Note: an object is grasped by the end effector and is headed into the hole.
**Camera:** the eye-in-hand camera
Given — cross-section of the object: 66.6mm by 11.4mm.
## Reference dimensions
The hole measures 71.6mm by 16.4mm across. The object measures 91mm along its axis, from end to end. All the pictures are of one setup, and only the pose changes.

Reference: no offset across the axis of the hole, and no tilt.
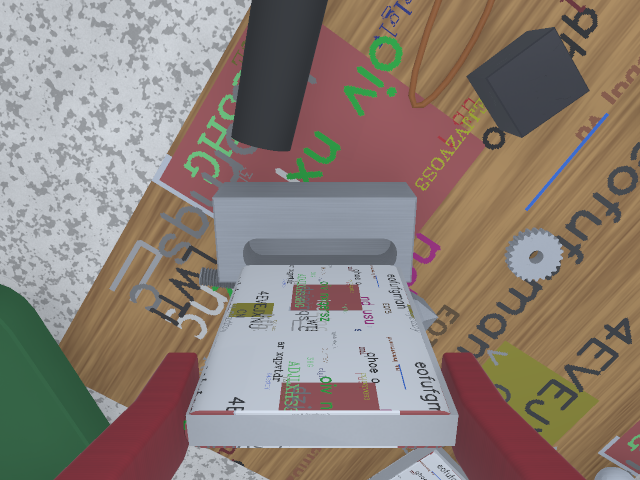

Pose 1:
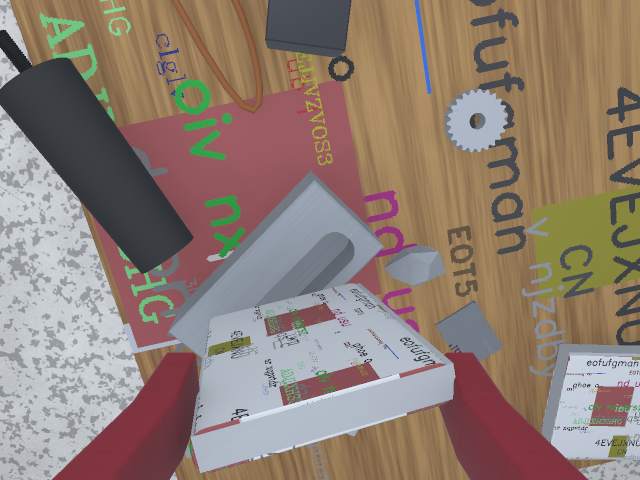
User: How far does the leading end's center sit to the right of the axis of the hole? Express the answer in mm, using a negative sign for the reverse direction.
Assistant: -2
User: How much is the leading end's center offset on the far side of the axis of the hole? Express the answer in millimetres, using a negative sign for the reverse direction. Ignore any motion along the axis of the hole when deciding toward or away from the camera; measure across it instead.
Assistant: 4
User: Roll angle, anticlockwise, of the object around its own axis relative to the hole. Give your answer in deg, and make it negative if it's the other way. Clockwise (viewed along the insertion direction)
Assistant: -34.9

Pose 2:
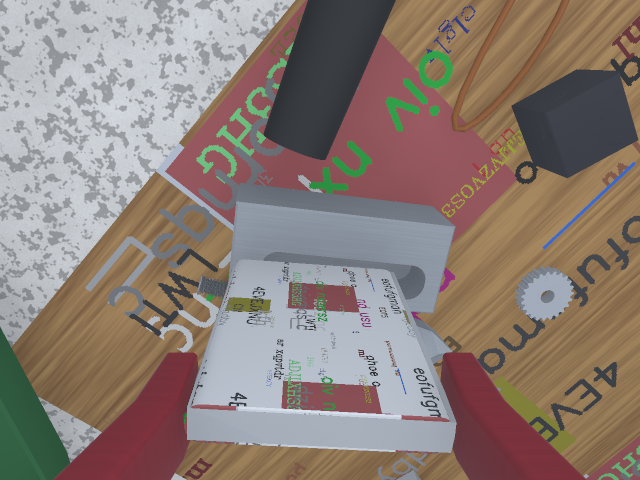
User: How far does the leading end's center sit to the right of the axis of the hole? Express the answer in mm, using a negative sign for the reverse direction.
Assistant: -13
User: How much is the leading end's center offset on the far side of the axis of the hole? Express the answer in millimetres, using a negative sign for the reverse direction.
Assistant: -5
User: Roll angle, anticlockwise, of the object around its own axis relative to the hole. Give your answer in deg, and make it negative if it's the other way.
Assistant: 3.3

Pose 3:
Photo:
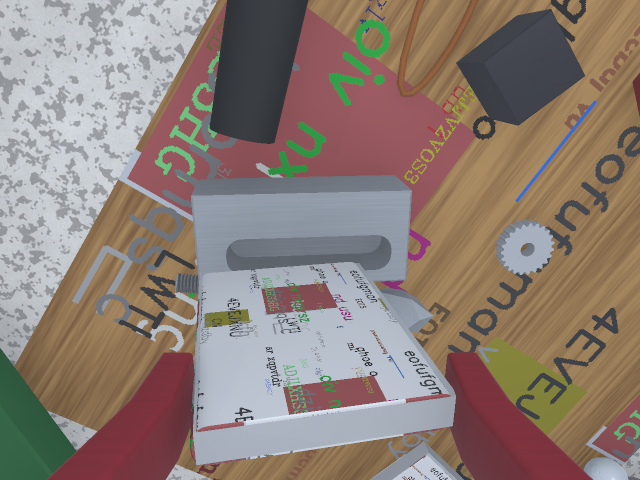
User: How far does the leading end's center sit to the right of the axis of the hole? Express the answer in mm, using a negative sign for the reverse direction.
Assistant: -13
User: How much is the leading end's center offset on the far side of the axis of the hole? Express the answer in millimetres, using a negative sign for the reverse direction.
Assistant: 5
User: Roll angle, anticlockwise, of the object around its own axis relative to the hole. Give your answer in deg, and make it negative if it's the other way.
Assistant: 0.0

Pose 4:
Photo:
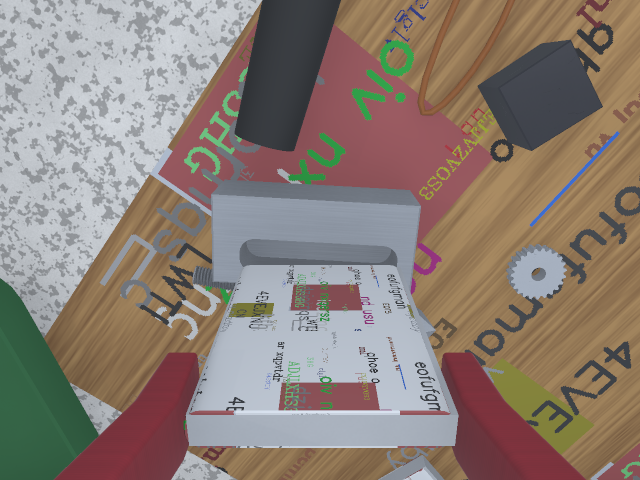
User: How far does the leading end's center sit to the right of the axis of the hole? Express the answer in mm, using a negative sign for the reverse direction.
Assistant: 1
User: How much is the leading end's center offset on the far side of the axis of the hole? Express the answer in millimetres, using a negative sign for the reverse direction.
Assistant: 1
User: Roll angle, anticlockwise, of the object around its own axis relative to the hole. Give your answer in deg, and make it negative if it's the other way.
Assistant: 3.1

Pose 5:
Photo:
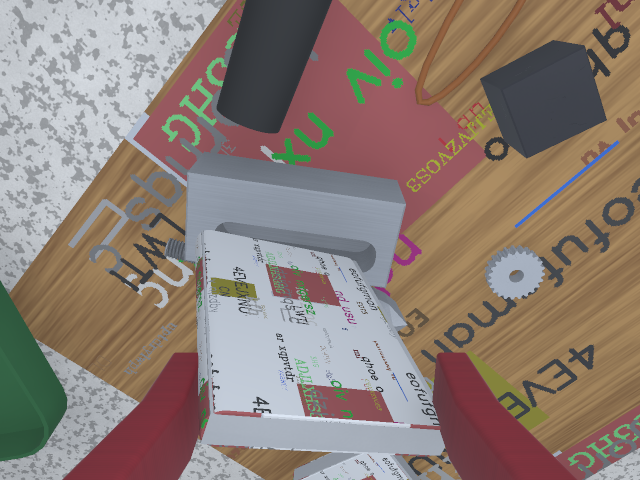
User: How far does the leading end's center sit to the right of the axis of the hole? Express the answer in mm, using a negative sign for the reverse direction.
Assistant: -6
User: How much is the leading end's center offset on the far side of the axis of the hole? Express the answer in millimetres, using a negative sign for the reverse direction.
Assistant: -3
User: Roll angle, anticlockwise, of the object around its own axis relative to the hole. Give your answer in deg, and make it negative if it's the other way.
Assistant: -10.9
